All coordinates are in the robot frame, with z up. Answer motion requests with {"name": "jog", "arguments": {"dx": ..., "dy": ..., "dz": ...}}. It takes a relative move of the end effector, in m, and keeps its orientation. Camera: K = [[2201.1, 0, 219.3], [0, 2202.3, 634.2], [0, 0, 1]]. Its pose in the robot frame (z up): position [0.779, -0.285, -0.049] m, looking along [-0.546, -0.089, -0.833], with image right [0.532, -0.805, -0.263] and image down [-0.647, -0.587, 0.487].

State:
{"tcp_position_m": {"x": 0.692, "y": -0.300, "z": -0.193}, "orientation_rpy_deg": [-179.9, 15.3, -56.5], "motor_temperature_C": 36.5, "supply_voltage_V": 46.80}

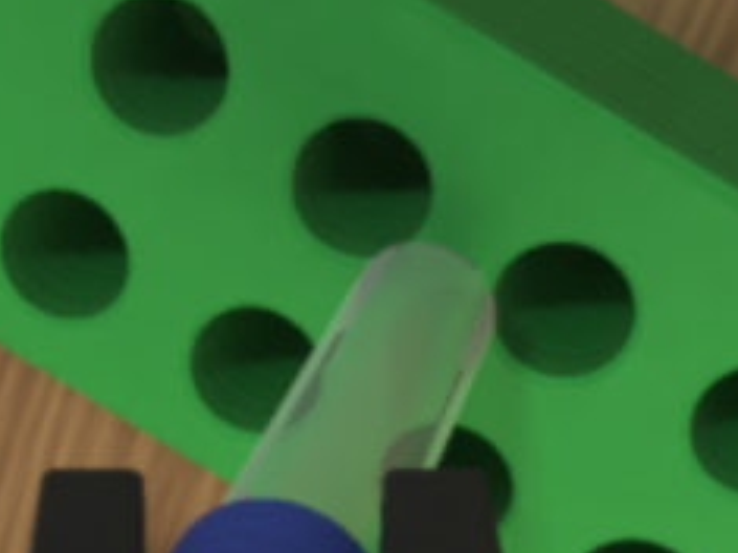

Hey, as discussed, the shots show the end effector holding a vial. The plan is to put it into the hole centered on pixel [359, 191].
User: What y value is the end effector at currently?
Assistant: -0.300 m

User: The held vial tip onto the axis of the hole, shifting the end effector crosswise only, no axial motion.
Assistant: {"name": "jog", "arguments": {"dx": 0.001, "dy": 0.012, "dz": 0.000}}
